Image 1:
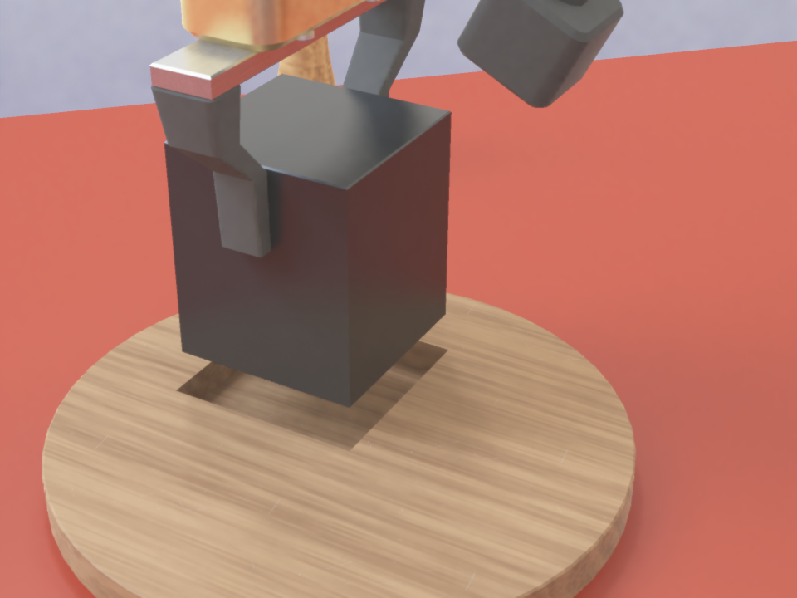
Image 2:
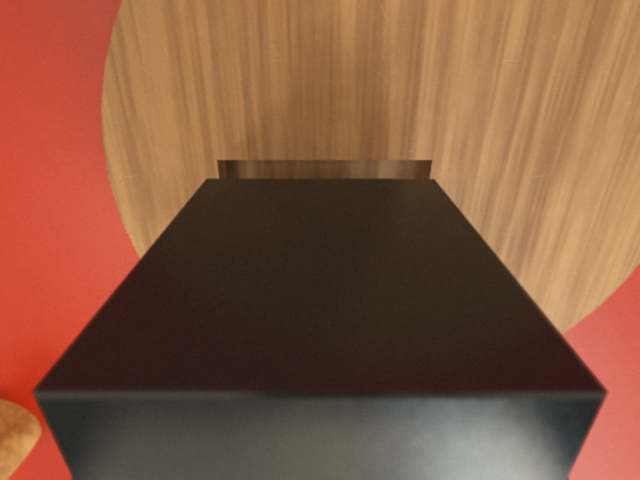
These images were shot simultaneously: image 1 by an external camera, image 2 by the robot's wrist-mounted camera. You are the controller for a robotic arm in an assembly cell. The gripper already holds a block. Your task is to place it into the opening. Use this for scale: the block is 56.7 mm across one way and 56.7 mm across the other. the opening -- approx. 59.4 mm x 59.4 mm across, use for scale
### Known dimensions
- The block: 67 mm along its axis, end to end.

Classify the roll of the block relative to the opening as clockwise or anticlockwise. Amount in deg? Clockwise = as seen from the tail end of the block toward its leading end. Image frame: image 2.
0.0°
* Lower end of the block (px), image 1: [316, 333]
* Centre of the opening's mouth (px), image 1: [315, 369]
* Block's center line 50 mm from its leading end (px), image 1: [312, 181]
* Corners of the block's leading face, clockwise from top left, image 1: [182, 353], [288, 269], [445, 315], [349, 409]
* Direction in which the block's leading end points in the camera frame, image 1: [-0.01, 0.86, 0.51]
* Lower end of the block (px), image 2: [320, 274]
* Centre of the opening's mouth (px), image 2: [324, 253]
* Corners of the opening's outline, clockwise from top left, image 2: [216, 159], [432, 159], [409, 329], [237, 329]
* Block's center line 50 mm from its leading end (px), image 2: [320, 432]
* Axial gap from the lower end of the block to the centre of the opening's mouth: 12.1 mm
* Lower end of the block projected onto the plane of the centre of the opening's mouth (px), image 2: [320, 253]
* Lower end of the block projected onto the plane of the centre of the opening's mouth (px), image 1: [317, 367]
